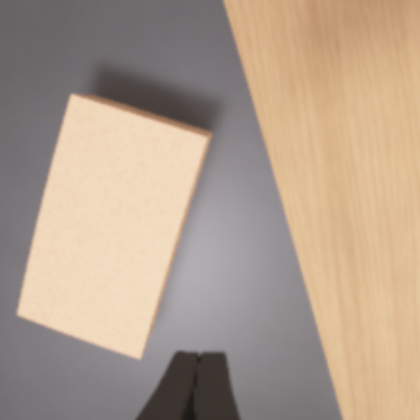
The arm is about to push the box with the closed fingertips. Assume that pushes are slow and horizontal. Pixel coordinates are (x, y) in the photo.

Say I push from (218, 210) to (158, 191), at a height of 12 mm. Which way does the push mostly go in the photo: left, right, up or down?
left

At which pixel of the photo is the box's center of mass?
(113, 224)

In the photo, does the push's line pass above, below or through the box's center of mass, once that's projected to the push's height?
Above it

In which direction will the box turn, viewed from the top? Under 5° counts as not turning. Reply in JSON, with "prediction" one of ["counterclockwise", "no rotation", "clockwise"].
{"prediction": "counterclockwise"}
